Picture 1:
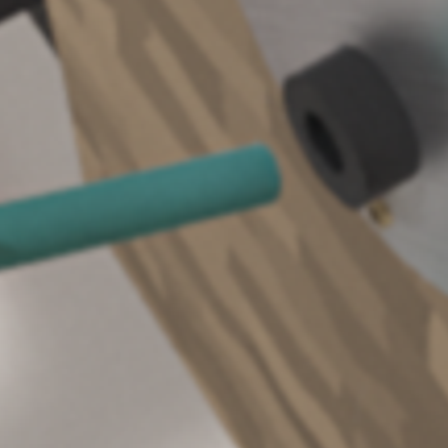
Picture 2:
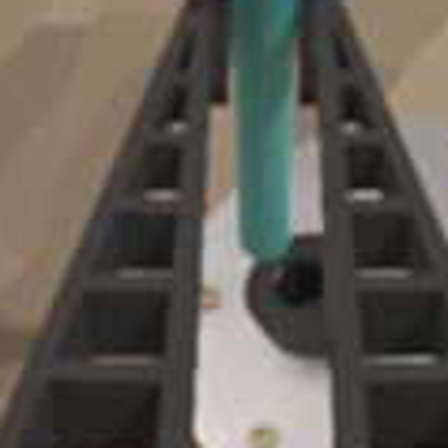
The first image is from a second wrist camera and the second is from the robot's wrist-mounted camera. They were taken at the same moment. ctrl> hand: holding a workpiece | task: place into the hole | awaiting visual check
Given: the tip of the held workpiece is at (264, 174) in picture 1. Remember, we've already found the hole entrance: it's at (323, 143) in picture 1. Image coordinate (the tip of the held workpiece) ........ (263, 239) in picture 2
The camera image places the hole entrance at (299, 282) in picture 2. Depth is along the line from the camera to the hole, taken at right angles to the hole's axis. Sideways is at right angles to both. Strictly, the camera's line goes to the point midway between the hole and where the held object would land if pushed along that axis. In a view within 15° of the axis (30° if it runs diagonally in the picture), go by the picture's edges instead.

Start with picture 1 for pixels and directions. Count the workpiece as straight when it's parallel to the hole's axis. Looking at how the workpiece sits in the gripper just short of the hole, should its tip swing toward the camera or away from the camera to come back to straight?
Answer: Its tip should swing 14° toward the camera.
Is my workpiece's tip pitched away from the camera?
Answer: Yes.
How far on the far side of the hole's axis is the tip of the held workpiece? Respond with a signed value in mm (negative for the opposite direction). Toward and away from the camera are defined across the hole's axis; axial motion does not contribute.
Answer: 6.7
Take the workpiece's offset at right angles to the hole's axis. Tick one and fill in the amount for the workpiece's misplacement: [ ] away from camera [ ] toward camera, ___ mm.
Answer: Away from camera, 6.7 mm
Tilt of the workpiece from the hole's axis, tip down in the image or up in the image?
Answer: down
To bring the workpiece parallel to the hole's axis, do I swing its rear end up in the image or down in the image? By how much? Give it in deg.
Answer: down, 14°
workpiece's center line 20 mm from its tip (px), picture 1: (138, 204)
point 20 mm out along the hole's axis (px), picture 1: (199, 213)
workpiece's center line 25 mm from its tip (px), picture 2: (263, 159)
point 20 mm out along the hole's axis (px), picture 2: (260, 223)
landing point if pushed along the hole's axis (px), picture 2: (277, 260)
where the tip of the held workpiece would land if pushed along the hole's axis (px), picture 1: (309, 148)
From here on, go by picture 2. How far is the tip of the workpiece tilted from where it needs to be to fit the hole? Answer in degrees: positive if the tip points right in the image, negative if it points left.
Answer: -16°
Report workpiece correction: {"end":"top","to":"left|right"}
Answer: {"end":"top","to":"left"}
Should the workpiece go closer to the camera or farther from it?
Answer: Closer
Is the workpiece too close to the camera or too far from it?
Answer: Too far
